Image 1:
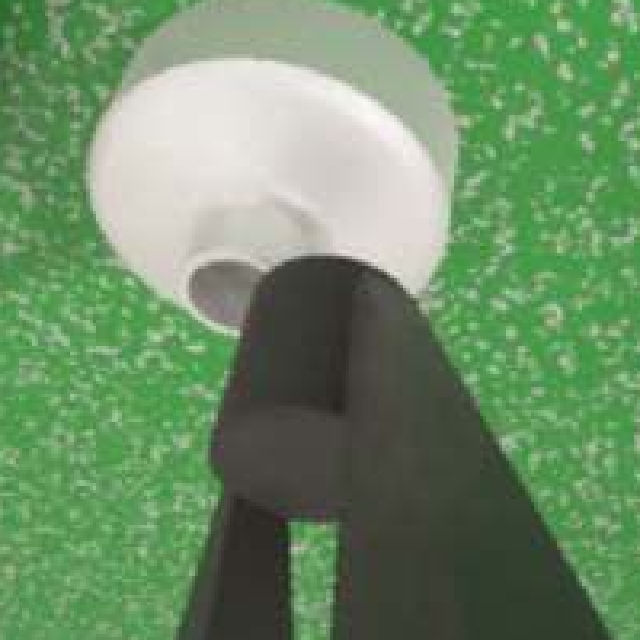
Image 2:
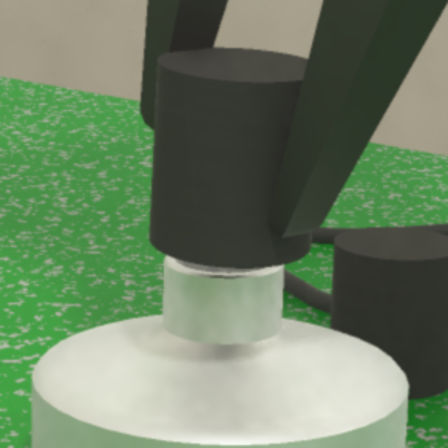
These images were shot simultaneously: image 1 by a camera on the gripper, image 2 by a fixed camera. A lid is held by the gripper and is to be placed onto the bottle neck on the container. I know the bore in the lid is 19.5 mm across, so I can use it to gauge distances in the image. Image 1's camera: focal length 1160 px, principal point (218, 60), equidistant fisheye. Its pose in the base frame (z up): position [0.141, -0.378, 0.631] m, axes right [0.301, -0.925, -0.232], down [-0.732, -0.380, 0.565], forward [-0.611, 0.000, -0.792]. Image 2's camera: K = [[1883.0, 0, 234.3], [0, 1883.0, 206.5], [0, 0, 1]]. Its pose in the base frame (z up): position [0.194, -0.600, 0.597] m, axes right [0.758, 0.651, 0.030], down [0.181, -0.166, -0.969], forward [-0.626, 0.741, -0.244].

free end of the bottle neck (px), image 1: (237, 296)
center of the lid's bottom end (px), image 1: (334, 316)
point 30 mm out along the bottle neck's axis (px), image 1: (184, 464)
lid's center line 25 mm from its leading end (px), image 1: (303, 462)
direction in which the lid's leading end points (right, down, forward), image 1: [0.21, -0.54, 0.82]
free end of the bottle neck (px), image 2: (224, 259)
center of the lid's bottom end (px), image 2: (229, 244)
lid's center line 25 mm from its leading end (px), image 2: (240, 70)
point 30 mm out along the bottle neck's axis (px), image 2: (229, 62)
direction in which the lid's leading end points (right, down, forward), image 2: [-0.06, 0.96, 0.27]
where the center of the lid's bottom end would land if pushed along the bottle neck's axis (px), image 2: (228, 290)
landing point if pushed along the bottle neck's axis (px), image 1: (342, 280)
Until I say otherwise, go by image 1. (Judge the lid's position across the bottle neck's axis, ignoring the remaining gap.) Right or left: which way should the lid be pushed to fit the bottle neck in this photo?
It should be pushed to the left.
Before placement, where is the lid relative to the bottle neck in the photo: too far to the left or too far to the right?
It's too far to the right.
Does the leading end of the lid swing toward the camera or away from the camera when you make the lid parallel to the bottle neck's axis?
toward
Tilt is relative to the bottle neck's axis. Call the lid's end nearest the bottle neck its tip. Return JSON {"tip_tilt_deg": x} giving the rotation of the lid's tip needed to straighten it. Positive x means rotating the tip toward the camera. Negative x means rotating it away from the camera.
{"tip_tilt_deg": 2}
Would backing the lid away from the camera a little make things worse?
No
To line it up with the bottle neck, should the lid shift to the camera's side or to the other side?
the other side
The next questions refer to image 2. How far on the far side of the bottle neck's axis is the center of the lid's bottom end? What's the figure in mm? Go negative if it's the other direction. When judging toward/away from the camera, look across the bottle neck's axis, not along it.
-16
